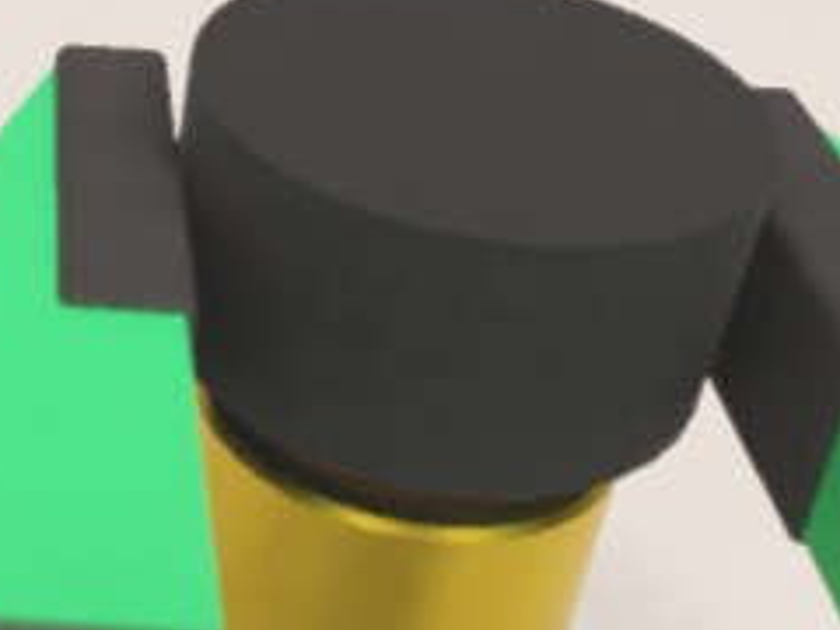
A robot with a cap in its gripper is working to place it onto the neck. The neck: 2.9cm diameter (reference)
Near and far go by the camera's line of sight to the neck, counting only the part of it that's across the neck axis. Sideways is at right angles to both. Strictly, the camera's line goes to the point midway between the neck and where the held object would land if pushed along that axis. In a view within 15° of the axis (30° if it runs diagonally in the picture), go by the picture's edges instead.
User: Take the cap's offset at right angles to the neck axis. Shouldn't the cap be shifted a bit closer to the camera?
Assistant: Yes
